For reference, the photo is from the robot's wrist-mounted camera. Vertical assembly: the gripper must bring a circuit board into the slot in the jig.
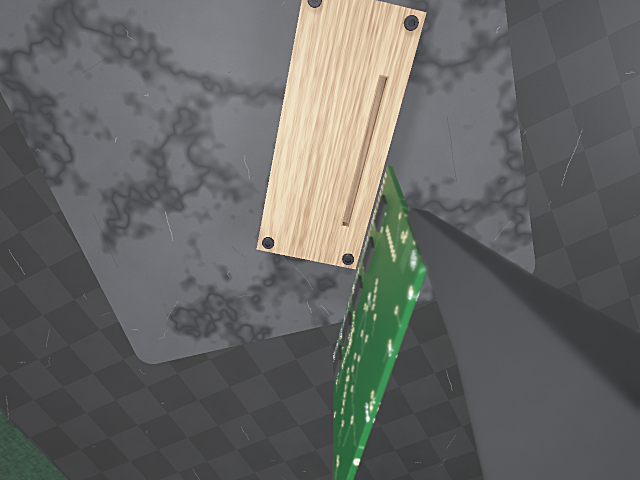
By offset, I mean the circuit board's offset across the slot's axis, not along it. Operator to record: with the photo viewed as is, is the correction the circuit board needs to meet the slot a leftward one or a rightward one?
Rightward
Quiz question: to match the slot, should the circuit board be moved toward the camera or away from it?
Toward it
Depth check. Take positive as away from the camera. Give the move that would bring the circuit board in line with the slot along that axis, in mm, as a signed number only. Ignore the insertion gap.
-14.8
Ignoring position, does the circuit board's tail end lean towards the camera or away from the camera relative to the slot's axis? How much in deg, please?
away, 1 deg
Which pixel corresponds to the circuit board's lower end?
(360, 269)
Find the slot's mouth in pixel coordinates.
(363, 156)
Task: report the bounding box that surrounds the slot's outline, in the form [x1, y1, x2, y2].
[342, 76, 387, 227]
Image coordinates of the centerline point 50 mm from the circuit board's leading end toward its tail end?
(370, 365)
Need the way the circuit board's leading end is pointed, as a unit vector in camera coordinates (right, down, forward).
[0.02, -0.42, 0.91]
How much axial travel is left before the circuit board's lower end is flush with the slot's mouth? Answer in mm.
Unclear from nearly end-on: about 77 to 103 mm. A look from the side would settle it.
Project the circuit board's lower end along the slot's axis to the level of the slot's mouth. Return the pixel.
(349, 188)
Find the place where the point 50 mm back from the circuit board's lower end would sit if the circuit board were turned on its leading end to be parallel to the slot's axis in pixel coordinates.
(371, 361)
